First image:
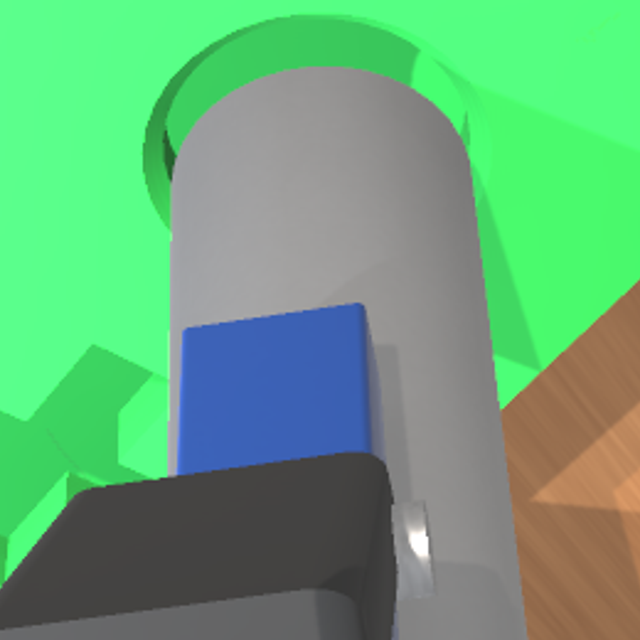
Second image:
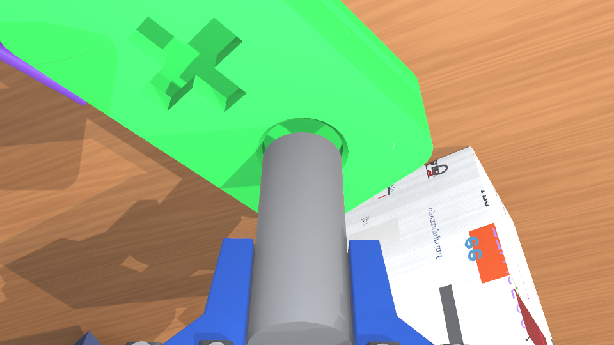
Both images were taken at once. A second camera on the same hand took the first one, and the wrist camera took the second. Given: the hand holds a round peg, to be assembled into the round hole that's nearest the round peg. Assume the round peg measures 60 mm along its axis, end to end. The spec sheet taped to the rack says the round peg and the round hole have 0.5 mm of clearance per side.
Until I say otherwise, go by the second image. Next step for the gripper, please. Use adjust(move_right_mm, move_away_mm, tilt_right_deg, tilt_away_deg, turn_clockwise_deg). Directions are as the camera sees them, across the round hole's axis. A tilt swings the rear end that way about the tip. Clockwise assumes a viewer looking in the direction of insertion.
adjust(0.1, -0.2, 0, 0, 0)
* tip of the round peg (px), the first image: [321, 192]
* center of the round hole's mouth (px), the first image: [317, 162]
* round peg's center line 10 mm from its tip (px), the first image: [326, 279]
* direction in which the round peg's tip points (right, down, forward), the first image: [-0.03, -0.78, 0.63]
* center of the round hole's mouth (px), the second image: [302, 153]
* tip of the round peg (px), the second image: [302, 162]
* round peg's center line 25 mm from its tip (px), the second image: [301, 228]
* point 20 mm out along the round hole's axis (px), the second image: [301, 203]
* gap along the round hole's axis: 3.6 mm
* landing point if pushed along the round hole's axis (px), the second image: [302, 154]
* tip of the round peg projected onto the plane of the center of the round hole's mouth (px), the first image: [320, 162]
